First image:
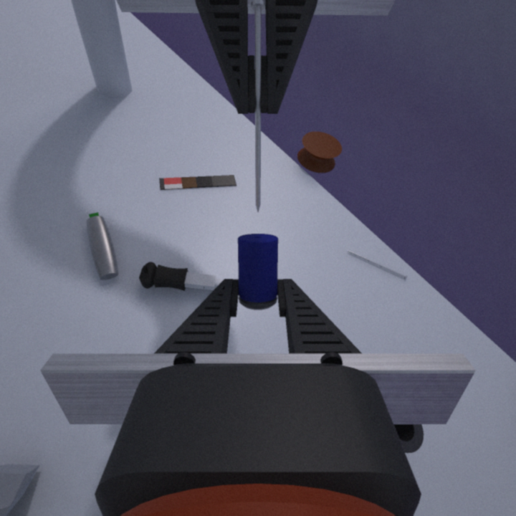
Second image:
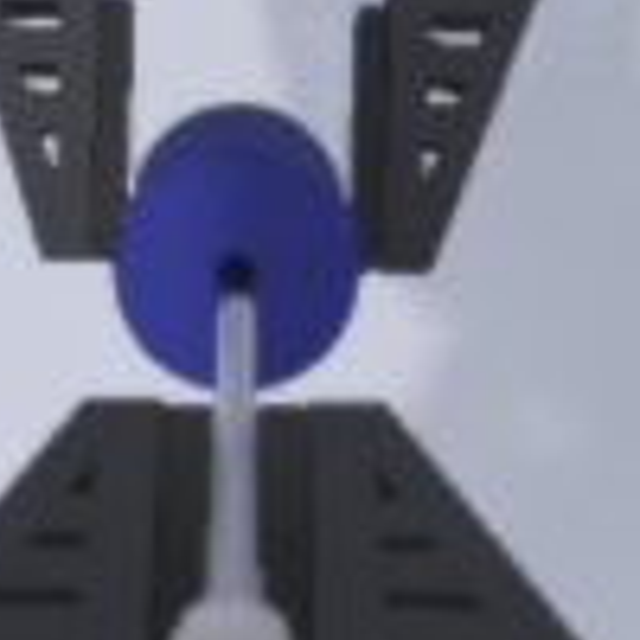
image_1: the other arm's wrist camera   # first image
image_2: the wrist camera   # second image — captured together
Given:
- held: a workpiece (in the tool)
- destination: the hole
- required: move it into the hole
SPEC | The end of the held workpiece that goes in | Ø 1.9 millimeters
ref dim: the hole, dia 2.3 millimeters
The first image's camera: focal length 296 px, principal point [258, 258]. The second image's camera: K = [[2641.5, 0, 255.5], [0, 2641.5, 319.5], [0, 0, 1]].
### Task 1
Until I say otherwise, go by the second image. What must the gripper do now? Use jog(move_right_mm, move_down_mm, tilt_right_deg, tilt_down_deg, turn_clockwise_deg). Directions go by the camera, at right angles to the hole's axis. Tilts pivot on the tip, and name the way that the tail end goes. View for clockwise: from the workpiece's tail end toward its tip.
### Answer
jog(0.0, 0.0, 0, 0, 0)
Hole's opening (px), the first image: [257, 237]
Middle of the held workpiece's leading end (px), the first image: [257, 212]
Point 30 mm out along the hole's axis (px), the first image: [257, 152]
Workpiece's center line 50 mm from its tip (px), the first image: [257, 56]
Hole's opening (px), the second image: [236, 274]
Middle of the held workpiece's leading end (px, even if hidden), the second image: [236, 303]
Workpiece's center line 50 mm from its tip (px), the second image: [232, 545]
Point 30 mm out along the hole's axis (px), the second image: [235, 381]
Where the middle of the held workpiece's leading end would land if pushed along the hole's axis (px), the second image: [236, 274]
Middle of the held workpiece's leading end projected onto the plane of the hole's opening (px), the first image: [257, 237]
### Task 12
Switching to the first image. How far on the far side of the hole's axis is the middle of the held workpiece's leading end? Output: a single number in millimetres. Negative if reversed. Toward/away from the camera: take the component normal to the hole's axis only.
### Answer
0.0
